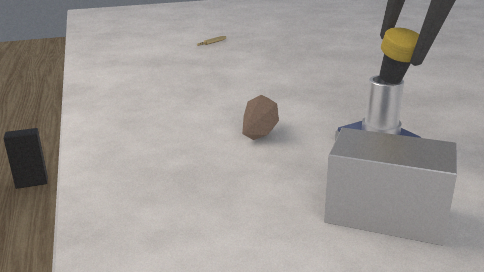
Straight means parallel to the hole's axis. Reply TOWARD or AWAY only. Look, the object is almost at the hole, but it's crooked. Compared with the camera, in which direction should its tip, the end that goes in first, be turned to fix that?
TOWARD

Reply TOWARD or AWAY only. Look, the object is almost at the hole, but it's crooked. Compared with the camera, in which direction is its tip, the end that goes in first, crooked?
AWAY

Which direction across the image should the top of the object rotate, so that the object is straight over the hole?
Left

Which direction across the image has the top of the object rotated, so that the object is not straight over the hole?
Right

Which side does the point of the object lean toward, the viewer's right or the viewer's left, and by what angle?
The viewer's left, 12°

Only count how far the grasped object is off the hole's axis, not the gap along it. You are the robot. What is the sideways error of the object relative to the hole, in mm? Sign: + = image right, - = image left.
+2.5 mm

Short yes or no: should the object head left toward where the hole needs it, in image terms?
Yes
